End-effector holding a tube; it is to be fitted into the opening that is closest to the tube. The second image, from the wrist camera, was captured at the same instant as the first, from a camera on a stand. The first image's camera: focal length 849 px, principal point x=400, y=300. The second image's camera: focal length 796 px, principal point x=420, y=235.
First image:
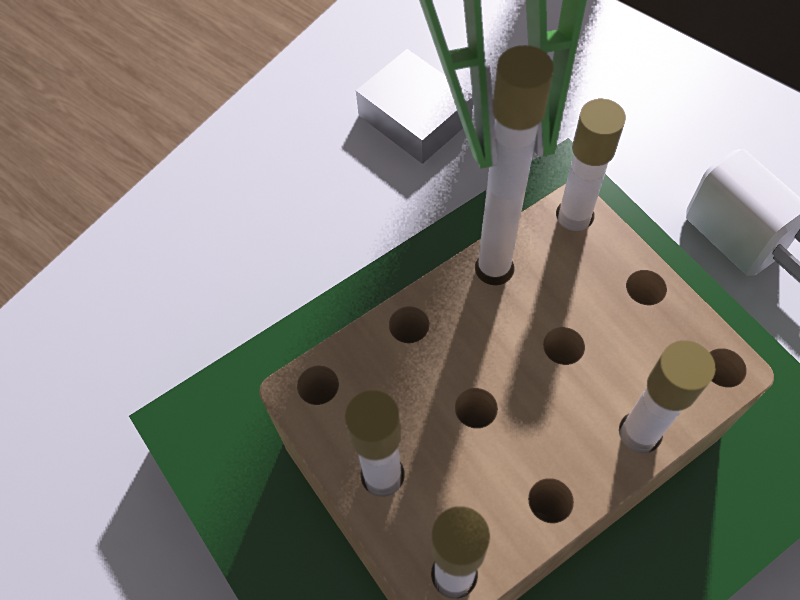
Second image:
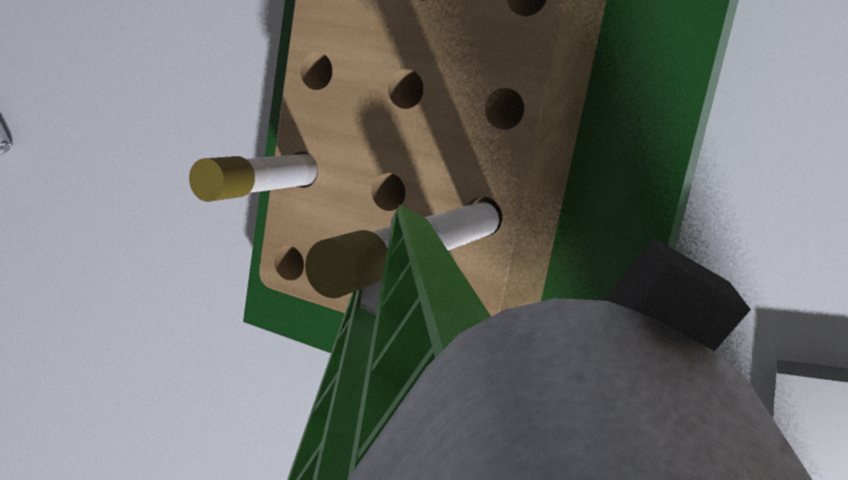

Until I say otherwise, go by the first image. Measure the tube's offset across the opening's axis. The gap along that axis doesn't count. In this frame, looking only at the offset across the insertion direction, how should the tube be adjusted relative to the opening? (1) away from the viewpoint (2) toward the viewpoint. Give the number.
2

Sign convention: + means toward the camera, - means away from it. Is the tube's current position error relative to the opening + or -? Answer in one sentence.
The error is -.

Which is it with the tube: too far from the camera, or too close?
Too far from the camera, 1 mm.
